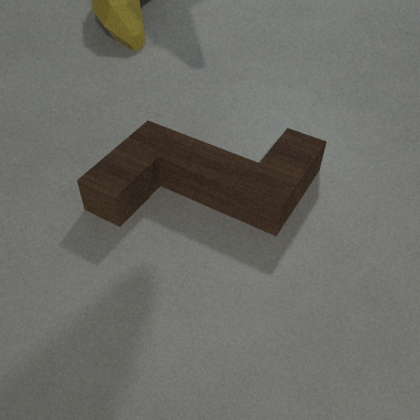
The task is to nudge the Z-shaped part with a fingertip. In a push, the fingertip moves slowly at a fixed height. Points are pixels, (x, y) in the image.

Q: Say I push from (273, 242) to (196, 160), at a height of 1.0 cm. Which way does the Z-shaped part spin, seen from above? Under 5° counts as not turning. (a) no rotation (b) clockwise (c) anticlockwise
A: c
